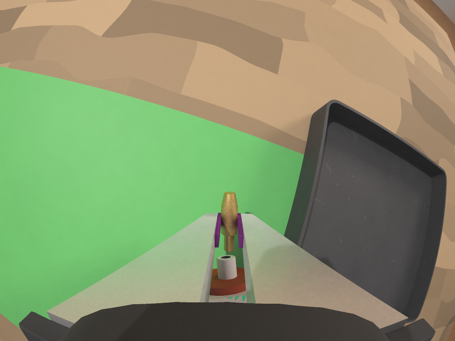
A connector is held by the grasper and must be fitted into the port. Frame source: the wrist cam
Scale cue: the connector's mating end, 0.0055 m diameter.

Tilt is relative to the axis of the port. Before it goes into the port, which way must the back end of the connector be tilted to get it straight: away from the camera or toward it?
The back end must be tilted 16.2° away from the camera.

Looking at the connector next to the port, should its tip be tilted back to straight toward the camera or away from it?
Its tip should be tilted back toward the camera.

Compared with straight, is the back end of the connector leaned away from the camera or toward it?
Toward the camera

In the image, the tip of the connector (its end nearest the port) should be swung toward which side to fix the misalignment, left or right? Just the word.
right

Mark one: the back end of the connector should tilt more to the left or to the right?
left

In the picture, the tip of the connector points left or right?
left

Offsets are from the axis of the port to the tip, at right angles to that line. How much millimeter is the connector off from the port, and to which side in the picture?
2.0 mm to the right

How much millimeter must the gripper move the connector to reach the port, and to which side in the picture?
2.0 mm to the left
